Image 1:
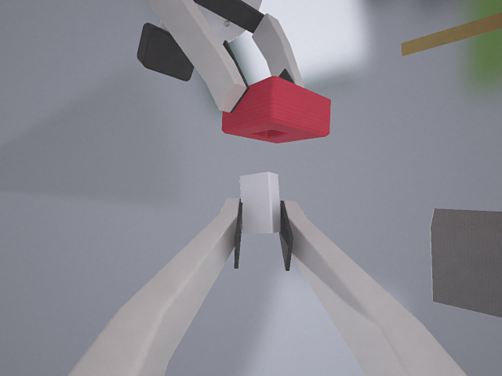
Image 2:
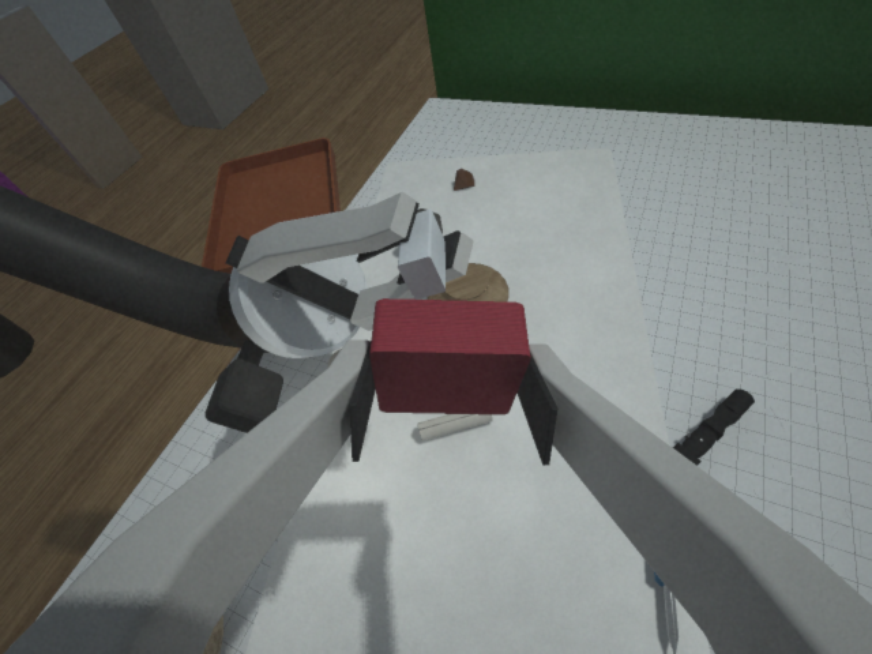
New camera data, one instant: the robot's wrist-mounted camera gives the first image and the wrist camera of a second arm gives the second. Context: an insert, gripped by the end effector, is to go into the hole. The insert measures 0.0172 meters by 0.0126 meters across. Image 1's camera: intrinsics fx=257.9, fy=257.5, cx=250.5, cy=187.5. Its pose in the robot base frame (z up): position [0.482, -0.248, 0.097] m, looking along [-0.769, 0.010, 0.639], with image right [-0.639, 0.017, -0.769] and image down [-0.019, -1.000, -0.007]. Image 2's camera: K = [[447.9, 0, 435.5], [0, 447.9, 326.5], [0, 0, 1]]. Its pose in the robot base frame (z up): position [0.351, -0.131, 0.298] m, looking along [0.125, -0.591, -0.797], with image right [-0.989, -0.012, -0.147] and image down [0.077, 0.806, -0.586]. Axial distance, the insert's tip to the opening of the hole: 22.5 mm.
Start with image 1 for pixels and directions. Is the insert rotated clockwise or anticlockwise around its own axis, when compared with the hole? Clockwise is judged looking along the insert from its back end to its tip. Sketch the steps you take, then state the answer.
Across its tip, its midline runs from (244, 177) to (273, 173)
Matched to the hole, that would run from (248, 177) to (270, 172)
So it's rolled about 22° clockwise
So: Clockwise
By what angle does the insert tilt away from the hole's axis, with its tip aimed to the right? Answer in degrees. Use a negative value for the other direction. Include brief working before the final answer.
Tip at (258, 175)
20 mm back along its center line: (261, 213)
If it were straight, that would be at (257, 213)
The difference has a component of 4.0 px to the right
At about 1.91 px/mm, that's 4.0 / 1.91 = 2.1 mm
Its back end leans asin(2.1 / 20) = 6° that way, so its tip points to the left
So: -6
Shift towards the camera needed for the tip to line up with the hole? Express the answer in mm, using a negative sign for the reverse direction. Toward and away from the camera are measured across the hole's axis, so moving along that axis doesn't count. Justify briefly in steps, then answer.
Image 1: tip at (258, 175), hole at (269, 134)
Image 2: tip at (422, 278), hole at (439, 331)
Let g be the gap along the axis, d the offset away from image 1's camera, and s the offset to the right in image 1
s ≈ -4.8 mm
In image 1 it looks 21.2 mm out along the axis: 0.98 g + 0.2 d = 21.2
In image 2 it looks -6.3 mm across the axis (right is positive): 0.7 d + 0.71 s = -6.3
Solving: g = 22.5 mm, d = -4.1 mm
So: -4.1
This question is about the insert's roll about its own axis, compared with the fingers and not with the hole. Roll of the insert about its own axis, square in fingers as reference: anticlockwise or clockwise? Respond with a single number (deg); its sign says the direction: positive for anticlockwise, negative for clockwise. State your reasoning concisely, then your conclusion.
Across its tip, its midline runs from (244, 177) to (273, 173)
Square in the fingers, that would run from (242, 176) to (275, 174)
So it's rolled about 29° anticlockwise
So: +29
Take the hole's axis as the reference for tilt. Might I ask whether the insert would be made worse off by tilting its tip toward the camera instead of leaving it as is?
No
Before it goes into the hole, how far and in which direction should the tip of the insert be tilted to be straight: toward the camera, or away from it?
6° toward the camera
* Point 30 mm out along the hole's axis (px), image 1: (267, 189)
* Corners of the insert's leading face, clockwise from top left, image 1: (238, 176), (268, 171), (278, 174), (250, 178)
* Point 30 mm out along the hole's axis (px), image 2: (439, 264)
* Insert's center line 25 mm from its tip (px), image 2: (423, 237)
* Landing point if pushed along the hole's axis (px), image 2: (420, 330)
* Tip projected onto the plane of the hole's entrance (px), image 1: (260, 132)
